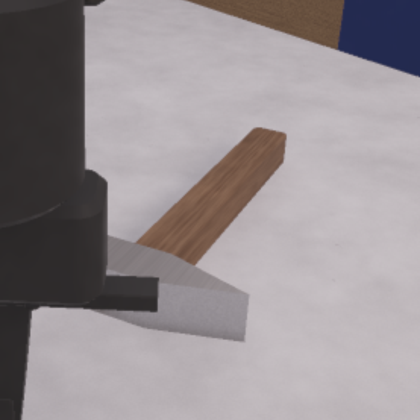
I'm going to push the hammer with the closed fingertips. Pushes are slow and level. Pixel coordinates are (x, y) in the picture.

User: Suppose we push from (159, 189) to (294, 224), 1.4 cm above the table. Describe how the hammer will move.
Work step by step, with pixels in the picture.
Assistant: In the picture, it goes mostly right.
The center of mass is at (138, 270).
The push's line passes above the center of mass.
Pushing right, above the center of mass, turns it clockwise.
Answer: It slides, and turns clockwise by about 35° (seen from above).
